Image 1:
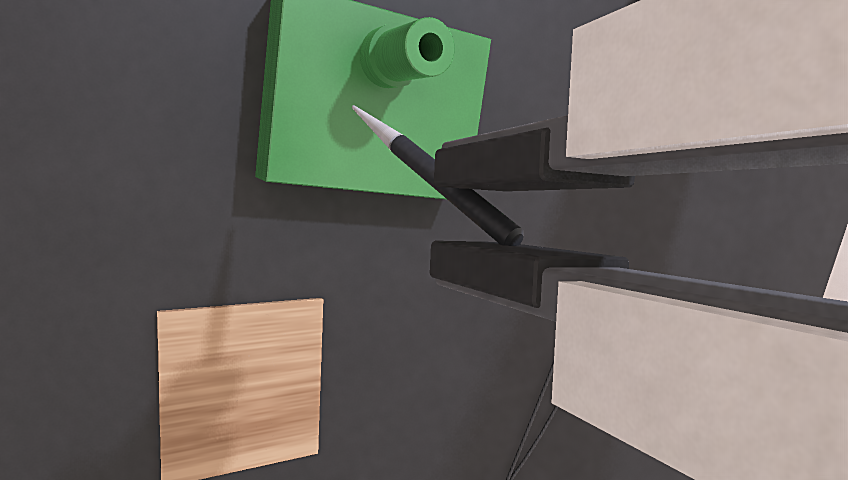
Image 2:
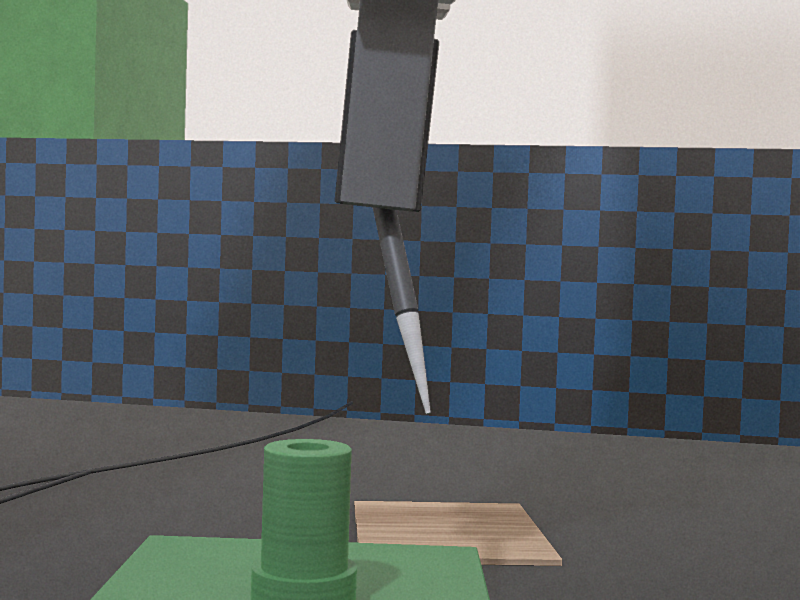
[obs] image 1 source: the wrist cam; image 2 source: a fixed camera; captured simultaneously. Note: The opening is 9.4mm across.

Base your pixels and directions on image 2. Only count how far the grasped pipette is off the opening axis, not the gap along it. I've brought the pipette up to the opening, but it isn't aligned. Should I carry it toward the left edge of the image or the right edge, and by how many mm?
The left edge, 27.4 mm
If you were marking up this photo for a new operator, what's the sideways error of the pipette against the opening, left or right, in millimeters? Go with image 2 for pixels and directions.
Right, 27.4 mm
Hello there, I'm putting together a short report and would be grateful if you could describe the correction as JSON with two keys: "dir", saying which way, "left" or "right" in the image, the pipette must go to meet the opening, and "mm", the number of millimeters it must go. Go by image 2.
{"dir": "left", "mm": 27.4}
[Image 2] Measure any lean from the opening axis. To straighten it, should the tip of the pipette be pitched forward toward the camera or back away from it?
The tip should be pitched back away from the camera.
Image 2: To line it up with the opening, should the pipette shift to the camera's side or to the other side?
the camera's side
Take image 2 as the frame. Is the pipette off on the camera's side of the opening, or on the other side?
the other side
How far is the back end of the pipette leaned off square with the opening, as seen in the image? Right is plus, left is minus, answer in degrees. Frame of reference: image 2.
-13°
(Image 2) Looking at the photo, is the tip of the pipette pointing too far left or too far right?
It's pointing too far right.
